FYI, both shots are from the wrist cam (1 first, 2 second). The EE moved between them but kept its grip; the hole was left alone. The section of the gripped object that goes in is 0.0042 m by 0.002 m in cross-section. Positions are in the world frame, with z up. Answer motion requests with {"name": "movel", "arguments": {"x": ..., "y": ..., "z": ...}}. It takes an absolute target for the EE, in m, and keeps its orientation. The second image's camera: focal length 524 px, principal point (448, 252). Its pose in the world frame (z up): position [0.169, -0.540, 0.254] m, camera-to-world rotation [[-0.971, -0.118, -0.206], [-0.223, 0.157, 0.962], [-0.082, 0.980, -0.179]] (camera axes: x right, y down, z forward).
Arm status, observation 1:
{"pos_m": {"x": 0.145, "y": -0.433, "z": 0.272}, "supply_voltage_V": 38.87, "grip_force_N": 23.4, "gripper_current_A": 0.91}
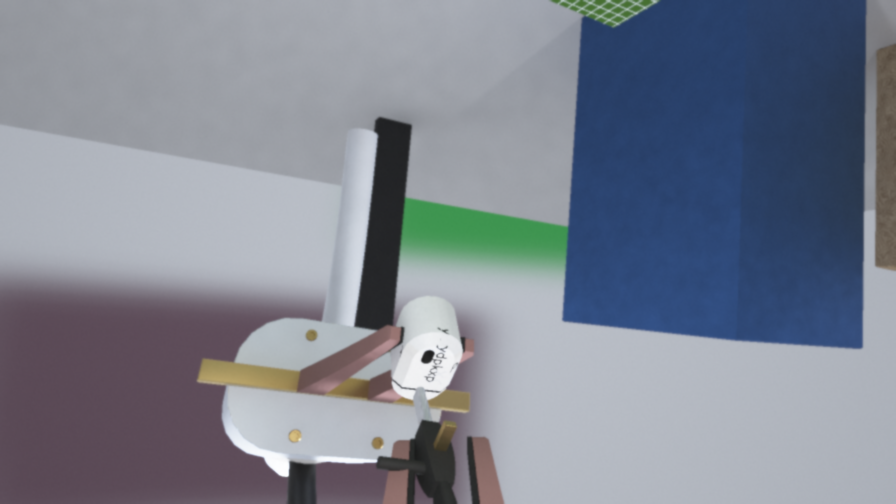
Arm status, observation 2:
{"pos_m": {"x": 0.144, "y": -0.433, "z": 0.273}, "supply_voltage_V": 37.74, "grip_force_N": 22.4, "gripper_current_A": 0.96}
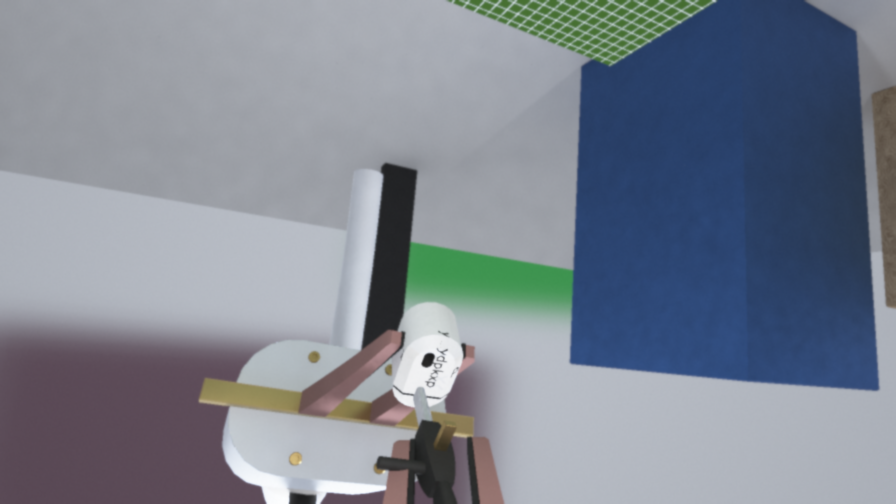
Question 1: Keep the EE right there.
{"name": "movel", "arguments": {"x": 0.144, "y": -0.433, "z": 0.273}}
